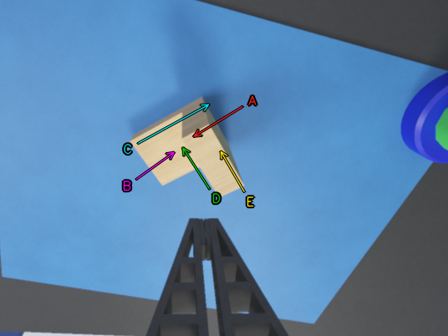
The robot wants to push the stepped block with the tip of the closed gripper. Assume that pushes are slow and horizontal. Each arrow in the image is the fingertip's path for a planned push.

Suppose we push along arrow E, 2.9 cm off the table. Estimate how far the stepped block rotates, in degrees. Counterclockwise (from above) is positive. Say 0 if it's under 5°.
9
